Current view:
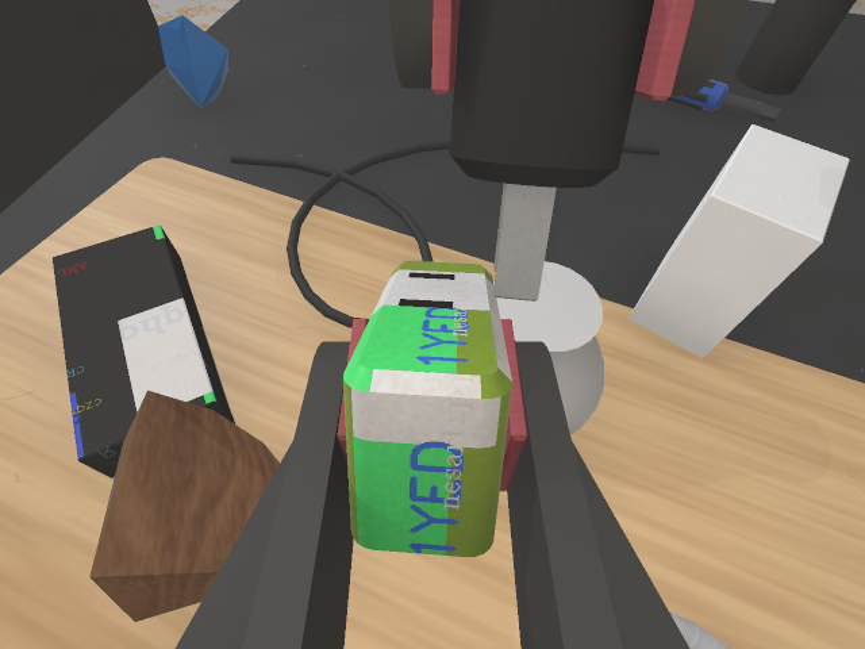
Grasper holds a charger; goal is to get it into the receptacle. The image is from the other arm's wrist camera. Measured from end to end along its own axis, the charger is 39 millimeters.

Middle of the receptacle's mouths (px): (429, 288)
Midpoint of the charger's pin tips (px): (513, 284)
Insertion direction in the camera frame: [-0.03, 0.91, 0.40]
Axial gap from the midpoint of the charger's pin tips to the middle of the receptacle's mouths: 0.2 mm
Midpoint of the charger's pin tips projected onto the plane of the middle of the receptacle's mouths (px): (513, 286)
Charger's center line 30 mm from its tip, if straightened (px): (537, 66)

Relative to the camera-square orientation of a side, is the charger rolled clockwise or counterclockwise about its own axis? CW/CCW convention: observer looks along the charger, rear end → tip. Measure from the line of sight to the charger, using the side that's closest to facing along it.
Counterclockwise

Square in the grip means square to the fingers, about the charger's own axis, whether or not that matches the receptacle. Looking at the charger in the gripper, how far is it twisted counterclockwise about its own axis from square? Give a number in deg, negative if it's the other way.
0

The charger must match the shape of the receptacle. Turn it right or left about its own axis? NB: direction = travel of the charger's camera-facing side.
Right

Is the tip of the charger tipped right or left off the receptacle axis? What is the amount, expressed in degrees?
Left, 2 degrees

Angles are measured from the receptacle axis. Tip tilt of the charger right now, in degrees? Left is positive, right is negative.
+2°

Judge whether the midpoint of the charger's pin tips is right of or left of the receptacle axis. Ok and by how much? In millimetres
Right, 12.9 mm

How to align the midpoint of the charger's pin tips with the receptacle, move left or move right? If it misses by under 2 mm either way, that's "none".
Left

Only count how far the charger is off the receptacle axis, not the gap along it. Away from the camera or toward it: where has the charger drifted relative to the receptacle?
Away from it

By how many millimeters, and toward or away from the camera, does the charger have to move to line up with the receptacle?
3.8 mm toward the camera.
